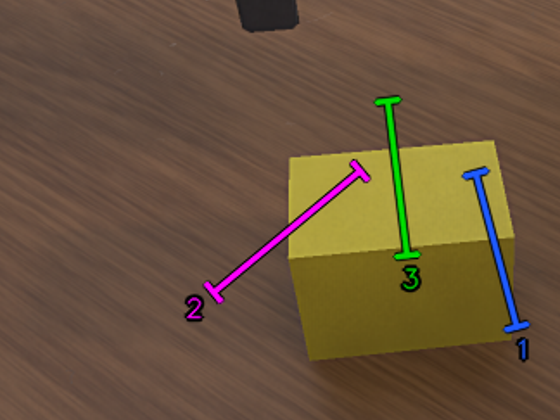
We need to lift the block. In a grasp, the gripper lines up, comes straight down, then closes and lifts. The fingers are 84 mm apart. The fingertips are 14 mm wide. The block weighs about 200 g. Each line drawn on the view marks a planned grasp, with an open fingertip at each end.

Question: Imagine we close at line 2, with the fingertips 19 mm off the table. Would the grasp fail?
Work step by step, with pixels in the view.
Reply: Open fingertips: (213, 292) and (360, 171)
Way in: clear.
The fingers overlap it by 37 mm from their tips.
They meet a corner or a slope.
That's too steep for friction to hold.
Answer: Yes.
